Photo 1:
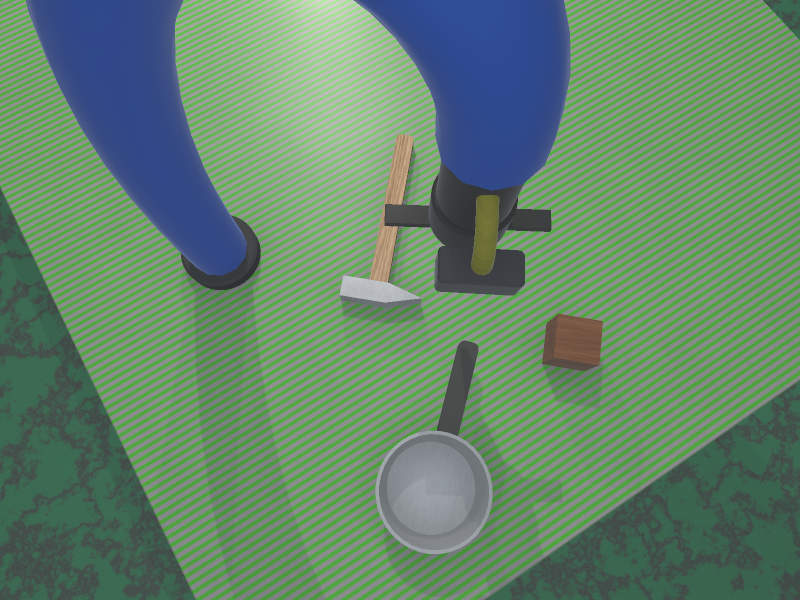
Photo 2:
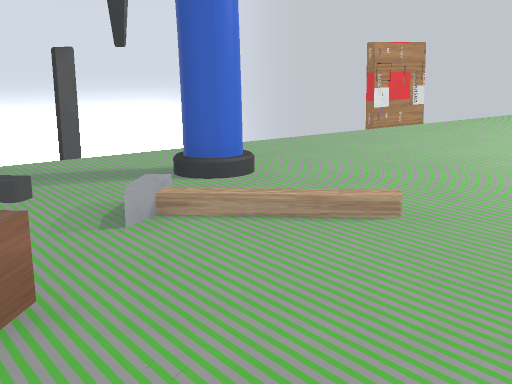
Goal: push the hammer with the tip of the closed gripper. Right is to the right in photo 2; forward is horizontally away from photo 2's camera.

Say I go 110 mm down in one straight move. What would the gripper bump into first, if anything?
Nothing
